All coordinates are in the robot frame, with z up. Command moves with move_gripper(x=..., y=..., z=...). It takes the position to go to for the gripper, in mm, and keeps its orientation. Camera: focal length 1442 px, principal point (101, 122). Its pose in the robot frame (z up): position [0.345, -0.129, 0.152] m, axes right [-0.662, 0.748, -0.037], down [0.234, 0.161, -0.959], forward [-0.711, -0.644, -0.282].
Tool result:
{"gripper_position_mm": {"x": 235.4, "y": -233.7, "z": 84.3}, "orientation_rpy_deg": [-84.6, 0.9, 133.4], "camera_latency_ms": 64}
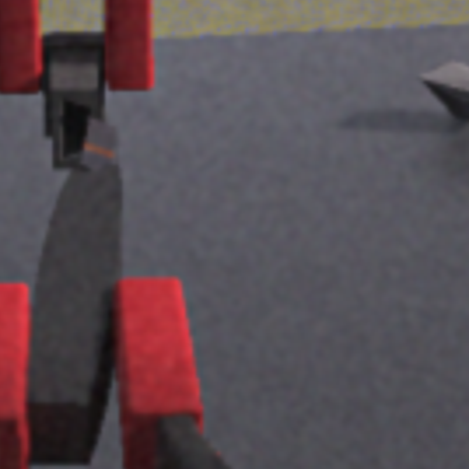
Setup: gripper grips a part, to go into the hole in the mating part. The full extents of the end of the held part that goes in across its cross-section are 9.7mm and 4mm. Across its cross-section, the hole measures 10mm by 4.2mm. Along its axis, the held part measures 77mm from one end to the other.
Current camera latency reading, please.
64 ms

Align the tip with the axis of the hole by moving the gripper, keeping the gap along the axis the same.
move_gripper(x=238.2, y=-236.7, z=84.4)
